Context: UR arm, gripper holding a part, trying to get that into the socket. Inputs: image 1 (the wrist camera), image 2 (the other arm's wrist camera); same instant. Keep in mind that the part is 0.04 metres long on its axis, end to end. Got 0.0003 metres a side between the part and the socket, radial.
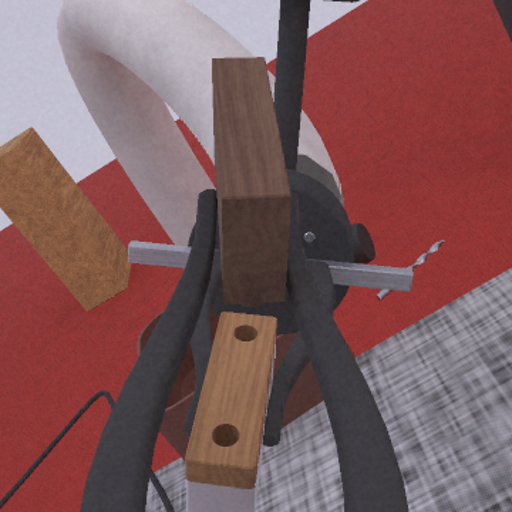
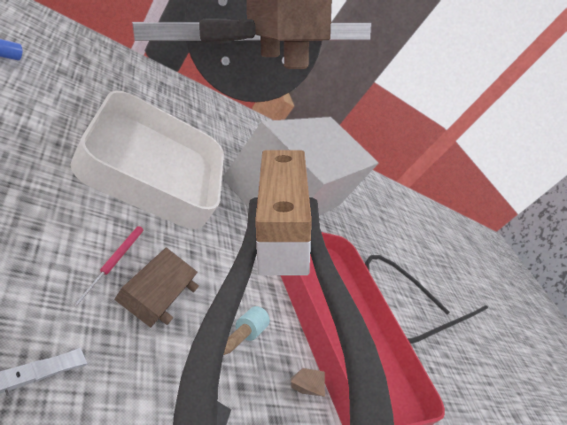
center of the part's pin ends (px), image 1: (245, 242)
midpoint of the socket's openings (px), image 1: (236, 379)
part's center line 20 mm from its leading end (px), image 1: (245, 183)
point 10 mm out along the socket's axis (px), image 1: (237, 355)
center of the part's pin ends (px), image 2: (281, 61)
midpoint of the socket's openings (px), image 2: (283, 180)
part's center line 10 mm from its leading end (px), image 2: (281, 28)
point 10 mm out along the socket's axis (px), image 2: (283, 157)
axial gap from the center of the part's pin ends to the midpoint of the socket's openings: 46.6 mm
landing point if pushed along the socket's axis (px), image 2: (281, 186)
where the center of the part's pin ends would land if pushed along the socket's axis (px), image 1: (241, 366)
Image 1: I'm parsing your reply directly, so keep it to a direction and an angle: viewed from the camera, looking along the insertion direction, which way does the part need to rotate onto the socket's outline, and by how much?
clockwise 12°
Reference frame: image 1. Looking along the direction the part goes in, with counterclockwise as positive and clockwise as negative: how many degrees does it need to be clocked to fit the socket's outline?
-12°
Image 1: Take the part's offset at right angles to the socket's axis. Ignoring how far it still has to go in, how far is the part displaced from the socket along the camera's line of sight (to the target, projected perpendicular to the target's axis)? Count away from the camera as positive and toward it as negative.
+5.4 mm
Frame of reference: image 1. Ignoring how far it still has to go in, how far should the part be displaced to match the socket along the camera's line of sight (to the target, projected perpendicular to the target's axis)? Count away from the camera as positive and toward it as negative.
-5.4 mm
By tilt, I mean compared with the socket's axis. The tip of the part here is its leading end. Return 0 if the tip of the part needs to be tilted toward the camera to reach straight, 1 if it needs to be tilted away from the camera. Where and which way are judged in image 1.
0
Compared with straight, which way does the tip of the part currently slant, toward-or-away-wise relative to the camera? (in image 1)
Away from the camera
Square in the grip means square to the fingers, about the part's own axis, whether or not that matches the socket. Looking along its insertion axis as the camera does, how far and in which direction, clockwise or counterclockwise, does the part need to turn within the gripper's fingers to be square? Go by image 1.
It needs to turn 5° clockwise in the fingers.
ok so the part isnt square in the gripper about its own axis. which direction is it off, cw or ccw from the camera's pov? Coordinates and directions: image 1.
ccw
